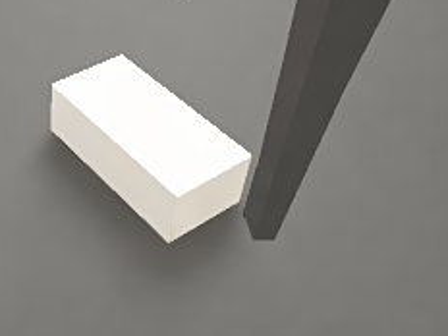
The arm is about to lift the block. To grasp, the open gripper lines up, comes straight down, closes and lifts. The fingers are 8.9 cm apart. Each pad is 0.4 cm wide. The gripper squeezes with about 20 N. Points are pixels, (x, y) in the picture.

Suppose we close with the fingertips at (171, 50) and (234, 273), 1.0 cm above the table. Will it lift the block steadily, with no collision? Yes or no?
No
